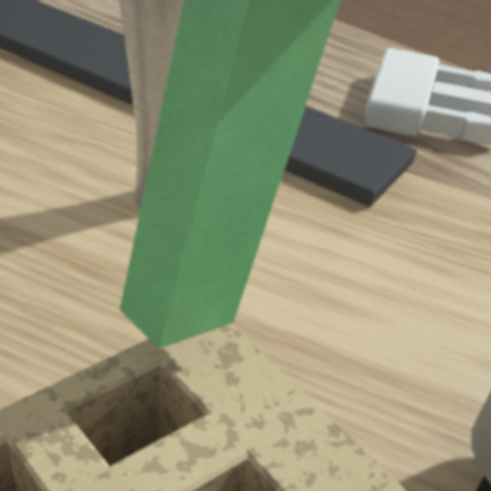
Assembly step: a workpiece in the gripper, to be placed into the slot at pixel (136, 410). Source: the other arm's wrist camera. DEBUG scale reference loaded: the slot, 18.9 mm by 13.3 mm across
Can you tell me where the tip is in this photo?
[177, 317]

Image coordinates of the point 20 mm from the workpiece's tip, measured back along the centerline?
[205, 212]

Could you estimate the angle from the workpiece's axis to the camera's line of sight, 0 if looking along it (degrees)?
54°

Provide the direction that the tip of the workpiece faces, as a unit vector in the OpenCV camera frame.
[-0.21, 0.71, 0.67]

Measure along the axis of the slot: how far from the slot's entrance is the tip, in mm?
8.8 mm

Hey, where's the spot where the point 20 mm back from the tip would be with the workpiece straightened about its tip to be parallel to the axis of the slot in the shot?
[182, 219]

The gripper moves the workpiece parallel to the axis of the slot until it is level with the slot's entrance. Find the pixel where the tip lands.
[175, 353]

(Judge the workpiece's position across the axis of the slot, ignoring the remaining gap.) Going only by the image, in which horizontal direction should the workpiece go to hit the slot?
Leftward

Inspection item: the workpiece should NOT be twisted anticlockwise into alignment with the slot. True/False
True

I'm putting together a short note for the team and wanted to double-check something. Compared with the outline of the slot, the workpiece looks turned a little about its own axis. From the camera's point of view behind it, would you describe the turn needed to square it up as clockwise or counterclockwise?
Clockwise

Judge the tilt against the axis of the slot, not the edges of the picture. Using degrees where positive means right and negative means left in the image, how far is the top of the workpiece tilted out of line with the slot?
10°

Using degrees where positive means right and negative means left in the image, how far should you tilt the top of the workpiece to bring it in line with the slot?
-10°

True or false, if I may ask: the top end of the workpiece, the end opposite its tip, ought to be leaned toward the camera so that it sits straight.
True

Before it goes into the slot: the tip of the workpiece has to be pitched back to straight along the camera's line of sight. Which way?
Away from the lens

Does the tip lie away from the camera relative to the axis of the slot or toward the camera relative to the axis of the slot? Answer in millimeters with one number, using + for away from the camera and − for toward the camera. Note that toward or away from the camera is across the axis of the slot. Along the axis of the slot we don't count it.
+13.1

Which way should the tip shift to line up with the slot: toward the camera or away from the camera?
toward

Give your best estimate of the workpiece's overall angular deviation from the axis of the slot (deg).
12°
